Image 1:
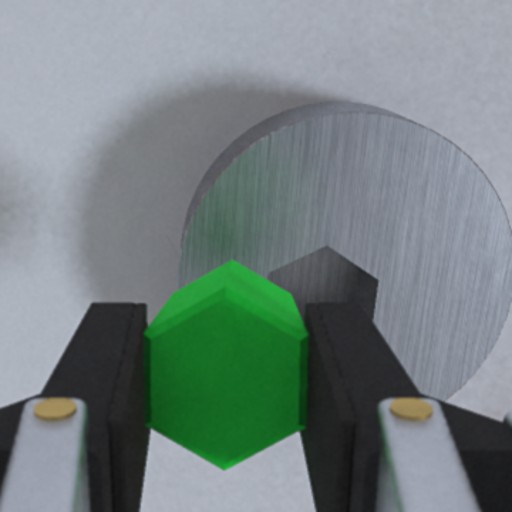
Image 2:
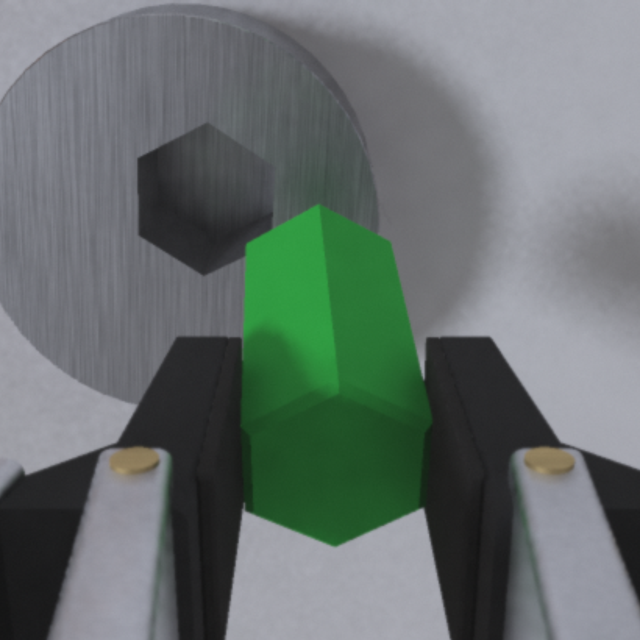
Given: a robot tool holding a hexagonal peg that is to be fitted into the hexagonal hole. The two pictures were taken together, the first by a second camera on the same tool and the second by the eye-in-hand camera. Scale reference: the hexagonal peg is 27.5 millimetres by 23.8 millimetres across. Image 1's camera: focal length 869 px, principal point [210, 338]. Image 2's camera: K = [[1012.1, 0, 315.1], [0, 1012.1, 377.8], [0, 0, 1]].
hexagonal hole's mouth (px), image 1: [320, 307]
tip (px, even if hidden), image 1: [231, 326]
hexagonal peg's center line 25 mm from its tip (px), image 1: [229, 348]
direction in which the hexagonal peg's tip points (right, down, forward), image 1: [0.04, -0.17, 0.99]
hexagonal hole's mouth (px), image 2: [205, 201]
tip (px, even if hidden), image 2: [318, 276]
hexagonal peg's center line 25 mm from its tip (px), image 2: [325, 355]
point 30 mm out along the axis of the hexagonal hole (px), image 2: [187, 245]
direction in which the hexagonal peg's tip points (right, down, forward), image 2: [-0.04, -0.56, 0.83]
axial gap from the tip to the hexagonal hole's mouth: 30 mm
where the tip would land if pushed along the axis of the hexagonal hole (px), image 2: [318, 229]
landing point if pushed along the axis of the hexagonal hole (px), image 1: [228, 285]

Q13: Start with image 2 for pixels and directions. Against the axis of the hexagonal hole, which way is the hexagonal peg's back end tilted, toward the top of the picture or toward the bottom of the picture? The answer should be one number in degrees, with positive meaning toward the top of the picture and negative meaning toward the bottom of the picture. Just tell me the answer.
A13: -10

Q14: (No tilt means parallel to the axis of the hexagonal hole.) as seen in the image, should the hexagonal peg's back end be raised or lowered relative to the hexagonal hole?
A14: it should be raised.

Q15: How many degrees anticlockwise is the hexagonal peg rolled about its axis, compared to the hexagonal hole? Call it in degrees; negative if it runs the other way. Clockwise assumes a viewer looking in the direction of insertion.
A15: 4

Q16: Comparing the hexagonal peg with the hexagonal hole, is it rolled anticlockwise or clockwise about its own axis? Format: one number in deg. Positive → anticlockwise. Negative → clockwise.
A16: 4

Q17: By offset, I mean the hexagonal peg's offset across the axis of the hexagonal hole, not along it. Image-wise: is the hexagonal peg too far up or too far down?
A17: Too far down

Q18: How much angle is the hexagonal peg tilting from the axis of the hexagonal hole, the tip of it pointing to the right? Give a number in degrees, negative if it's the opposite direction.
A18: -3

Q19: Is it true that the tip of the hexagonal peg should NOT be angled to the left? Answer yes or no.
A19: yes
